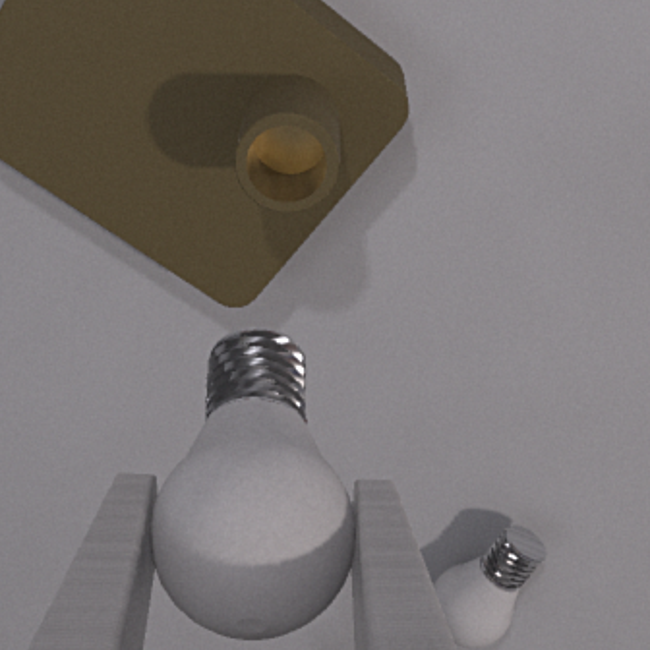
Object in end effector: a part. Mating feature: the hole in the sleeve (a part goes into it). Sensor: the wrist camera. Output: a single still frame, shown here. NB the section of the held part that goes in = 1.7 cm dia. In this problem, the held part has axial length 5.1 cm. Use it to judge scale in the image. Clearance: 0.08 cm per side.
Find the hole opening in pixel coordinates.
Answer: (286, 165)
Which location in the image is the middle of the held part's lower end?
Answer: (256, 359)
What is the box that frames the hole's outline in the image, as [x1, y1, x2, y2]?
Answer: [246, 125, 326, 202]
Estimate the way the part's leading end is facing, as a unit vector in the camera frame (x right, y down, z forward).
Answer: [-0.01, -0.73, 0.69]
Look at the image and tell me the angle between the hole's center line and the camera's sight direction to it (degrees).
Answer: 22
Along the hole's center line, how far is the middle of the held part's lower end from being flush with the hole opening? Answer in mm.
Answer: 70.9 mm
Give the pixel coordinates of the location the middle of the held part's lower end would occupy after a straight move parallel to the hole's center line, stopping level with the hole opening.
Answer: (279, 191)
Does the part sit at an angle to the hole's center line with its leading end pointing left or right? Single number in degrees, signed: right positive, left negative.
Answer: -5
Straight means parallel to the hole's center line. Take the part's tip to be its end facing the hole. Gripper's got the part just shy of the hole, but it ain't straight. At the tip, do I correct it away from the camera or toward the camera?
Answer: Away
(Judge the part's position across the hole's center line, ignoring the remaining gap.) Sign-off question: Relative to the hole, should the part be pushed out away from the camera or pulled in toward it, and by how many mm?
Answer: In toward the camera, 6.7 mm
